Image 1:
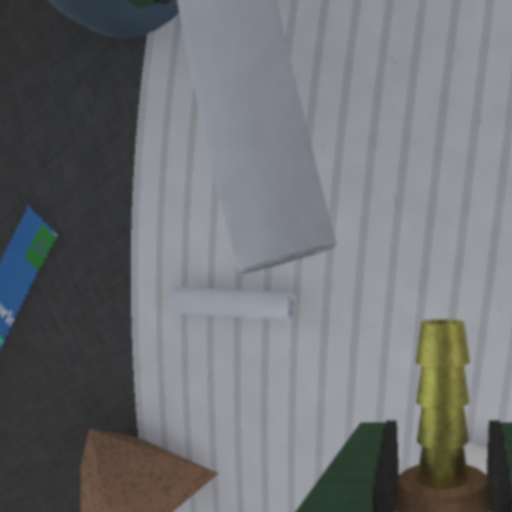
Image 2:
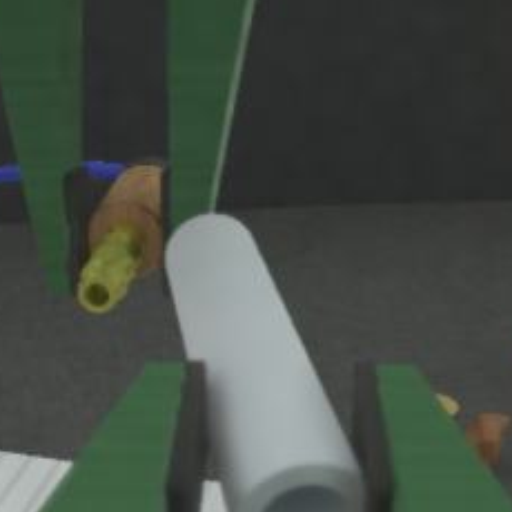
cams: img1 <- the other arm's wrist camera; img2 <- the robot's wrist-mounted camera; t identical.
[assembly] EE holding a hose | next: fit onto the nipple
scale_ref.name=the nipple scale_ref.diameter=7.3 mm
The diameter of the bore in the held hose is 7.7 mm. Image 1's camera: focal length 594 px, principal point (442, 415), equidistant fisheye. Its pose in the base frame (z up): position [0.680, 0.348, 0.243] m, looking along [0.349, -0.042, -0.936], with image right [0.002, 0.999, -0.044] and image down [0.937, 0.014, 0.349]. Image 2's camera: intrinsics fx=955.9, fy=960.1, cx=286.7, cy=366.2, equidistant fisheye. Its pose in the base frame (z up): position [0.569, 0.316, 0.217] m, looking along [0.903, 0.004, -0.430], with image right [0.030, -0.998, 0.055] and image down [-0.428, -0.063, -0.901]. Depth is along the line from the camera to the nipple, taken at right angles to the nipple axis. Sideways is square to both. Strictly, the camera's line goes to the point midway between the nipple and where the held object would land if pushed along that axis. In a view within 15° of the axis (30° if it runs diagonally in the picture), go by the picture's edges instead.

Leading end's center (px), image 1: (288, 260)
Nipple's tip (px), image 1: (442, 321)
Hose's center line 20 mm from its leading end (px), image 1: (248, 101)
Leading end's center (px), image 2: (210, 255)
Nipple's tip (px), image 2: (97, 294)
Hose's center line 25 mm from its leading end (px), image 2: (242, 347)
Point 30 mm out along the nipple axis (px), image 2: (44, 397)
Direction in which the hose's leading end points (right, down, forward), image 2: [-0.21, -0.49, 0.85]
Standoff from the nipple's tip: 9.1 mm
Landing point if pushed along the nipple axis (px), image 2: (217, 232)
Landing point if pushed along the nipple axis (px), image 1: (291, 337)
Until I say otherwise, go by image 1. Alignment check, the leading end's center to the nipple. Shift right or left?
Right
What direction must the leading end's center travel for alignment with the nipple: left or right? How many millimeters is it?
18.8 mm right
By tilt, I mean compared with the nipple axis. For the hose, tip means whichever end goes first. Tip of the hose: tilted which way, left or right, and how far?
13.5° to the right
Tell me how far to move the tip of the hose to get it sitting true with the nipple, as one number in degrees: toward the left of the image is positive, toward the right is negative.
13.5°
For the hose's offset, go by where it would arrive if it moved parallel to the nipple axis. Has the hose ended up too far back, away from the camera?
No
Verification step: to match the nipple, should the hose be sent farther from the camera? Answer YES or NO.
YES
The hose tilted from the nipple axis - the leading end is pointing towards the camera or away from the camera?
Towards
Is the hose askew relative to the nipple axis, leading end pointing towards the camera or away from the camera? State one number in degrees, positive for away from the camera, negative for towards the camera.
-4.0
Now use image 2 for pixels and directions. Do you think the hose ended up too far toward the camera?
Yes
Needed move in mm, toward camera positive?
-16.2 mm
